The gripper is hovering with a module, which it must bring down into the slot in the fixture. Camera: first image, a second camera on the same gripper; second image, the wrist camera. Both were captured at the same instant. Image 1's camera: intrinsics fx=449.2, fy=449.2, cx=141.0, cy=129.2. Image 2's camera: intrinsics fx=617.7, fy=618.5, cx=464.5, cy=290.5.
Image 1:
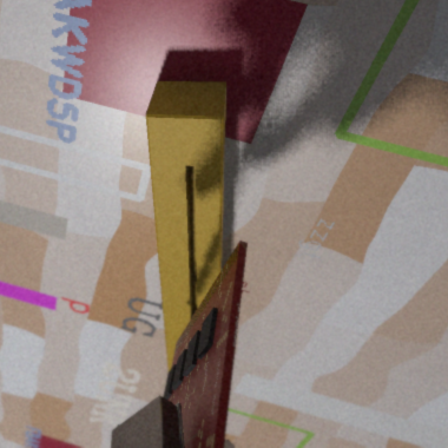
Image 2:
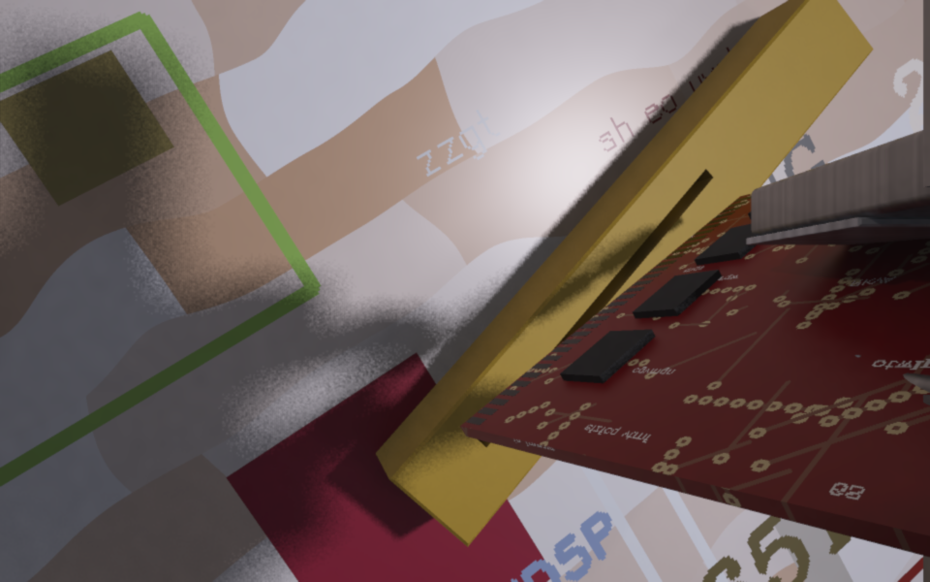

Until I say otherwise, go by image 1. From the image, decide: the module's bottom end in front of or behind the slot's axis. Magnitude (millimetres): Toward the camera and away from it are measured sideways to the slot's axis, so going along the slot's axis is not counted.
In front, 4 mm
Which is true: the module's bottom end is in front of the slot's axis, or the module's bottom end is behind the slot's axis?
In front
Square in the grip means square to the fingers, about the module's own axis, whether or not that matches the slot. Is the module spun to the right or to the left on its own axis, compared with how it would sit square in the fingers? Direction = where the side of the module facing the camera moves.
Left
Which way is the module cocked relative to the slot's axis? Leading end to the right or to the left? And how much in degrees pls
Right, 4°
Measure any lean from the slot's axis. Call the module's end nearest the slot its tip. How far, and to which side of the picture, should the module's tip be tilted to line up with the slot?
4° to the left
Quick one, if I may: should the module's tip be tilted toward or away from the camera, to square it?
Away
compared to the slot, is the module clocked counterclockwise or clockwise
clockwise
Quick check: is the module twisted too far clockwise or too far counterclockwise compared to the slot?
clockwise
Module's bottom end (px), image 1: (204, 302)
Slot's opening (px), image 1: (192, 257)
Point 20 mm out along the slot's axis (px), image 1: (184, 318)
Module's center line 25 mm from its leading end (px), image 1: (185, 414)
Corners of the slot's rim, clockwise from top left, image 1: (185, 167), (194, 167), (197, 325), (190, 324)
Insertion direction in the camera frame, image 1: [0.19, -0.55, 0.82]
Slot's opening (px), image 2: (602, 300)
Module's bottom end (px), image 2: (623, 297)
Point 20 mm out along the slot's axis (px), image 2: (667, 302)
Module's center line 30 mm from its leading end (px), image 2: (816, 277)
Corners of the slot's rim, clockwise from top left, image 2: (704, 170), (711, 179), (488, 445), (479, 436)
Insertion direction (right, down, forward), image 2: [-0.27, 0.00, 0.96]
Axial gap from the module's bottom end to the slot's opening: 17 mm
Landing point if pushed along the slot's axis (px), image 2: (572, 296)
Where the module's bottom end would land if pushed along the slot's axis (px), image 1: (208, 250)
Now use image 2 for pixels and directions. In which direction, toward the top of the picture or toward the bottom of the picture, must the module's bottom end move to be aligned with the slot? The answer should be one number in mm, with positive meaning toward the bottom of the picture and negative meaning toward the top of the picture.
1
